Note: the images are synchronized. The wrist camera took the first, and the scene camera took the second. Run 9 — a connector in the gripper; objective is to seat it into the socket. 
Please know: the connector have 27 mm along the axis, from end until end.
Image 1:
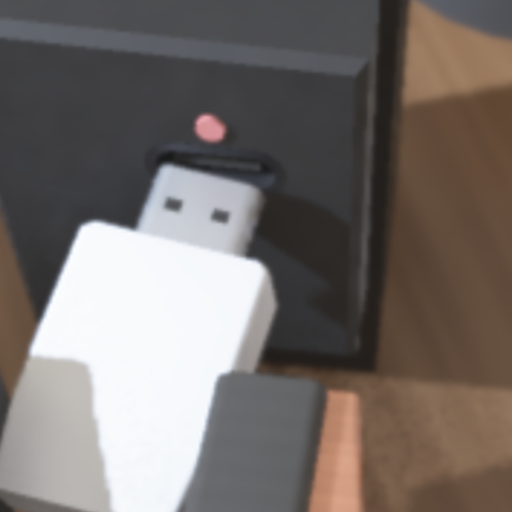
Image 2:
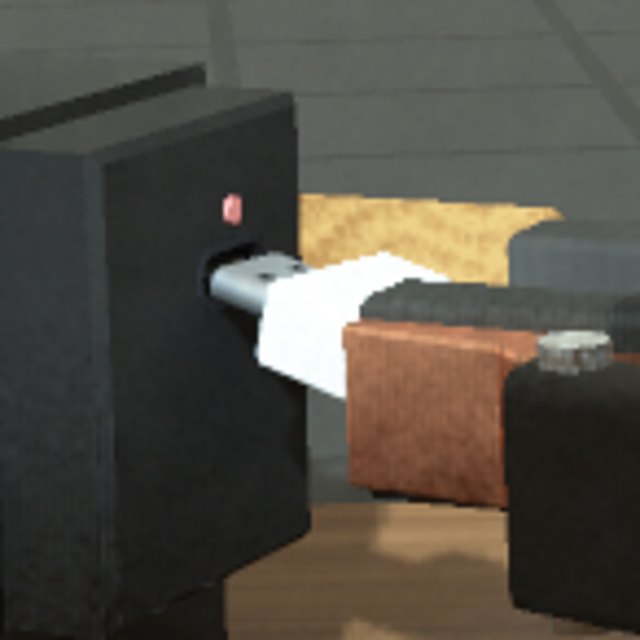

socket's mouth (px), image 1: x=215, y=170
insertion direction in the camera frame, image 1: [0.06, -0.84, 0.55]
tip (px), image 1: x=213, y=181
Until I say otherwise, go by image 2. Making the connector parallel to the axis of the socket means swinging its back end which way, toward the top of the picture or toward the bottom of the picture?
up
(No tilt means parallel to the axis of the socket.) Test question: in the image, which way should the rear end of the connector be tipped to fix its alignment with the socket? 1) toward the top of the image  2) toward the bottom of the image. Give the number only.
1
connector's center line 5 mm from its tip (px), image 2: x=297, y=296
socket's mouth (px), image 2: x=232, y=269
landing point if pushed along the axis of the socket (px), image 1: x=215, y=173
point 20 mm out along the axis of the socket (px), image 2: x=479, y=287
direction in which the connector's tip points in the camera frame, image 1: [0.25, -0.91, 0.34]
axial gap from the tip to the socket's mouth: 0.9 mm
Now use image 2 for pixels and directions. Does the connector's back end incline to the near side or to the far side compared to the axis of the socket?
near side
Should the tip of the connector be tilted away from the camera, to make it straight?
No
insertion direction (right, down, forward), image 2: [-0.92, -0.07, 0.38]
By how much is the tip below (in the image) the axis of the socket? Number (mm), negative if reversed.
0.3
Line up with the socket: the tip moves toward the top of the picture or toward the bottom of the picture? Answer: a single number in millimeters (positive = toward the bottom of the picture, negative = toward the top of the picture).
-0.3
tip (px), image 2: x=244, y=274
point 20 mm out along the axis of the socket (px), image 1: x=166, y=384
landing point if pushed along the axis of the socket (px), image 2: x=233, y=273
